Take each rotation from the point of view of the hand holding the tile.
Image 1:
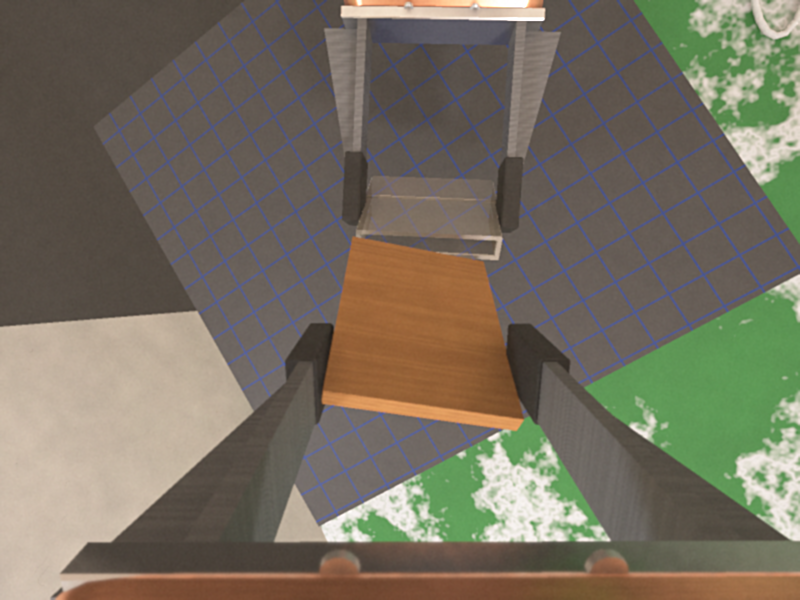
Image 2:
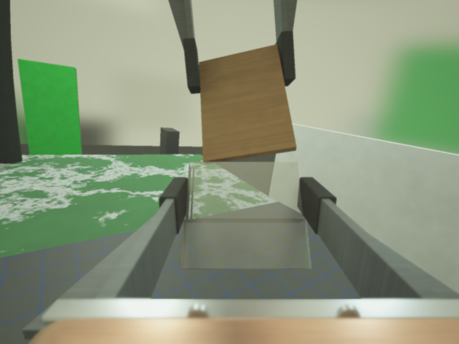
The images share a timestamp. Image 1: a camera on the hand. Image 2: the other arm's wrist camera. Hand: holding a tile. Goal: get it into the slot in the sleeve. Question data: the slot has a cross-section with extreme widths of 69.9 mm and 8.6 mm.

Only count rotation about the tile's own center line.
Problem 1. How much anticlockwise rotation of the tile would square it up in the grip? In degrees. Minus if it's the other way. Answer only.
11.6

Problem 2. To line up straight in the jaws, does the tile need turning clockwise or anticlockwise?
anticlockwise
